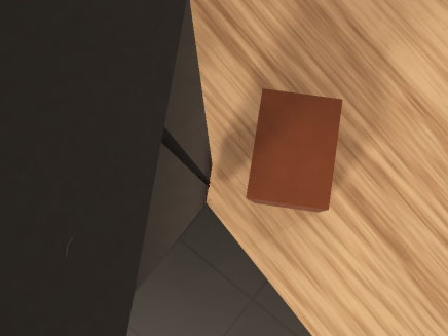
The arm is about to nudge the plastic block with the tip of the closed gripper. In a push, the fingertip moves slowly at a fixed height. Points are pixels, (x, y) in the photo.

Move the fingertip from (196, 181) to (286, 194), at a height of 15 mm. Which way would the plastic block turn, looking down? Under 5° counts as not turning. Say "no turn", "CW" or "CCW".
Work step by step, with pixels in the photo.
In the photo, it goes mostly right.
The center of mass is at (293, 157).
The push's line passes below the center of mass.
Pushing right, below the center of mass, turns it counterclockwise.
Answer: CCW
